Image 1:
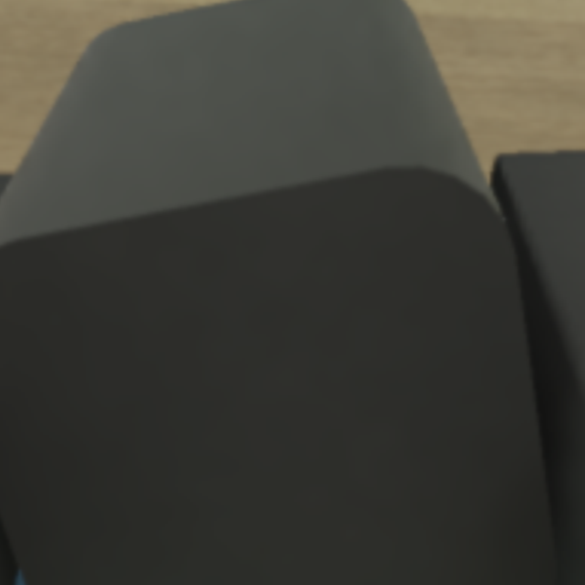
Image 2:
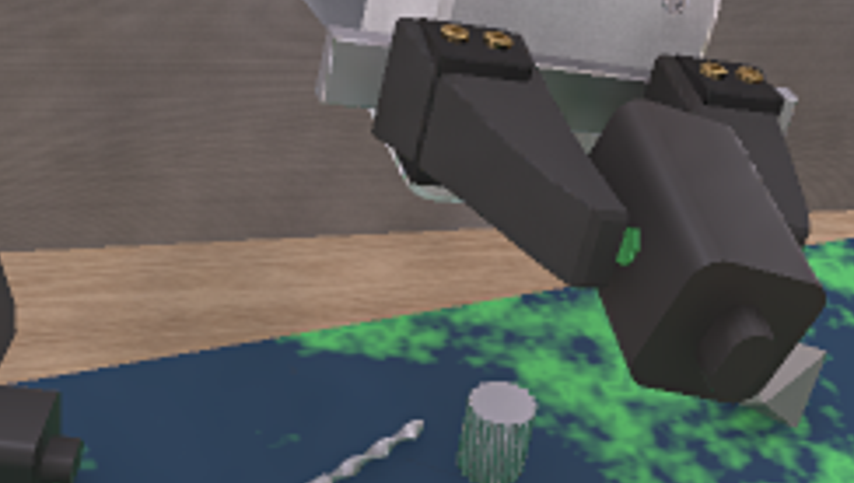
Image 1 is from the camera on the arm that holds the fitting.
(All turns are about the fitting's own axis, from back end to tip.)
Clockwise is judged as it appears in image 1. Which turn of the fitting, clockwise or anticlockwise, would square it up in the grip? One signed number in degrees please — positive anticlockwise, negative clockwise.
-9.7
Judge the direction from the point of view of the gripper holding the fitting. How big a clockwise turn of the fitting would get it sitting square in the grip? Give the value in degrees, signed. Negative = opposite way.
9.7
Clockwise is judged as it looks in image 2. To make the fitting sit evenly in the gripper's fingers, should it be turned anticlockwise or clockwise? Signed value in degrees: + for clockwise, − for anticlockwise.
-9.7
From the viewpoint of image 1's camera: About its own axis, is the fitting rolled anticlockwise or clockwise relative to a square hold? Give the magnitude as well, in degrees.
anticlockwise, 9.7 deg
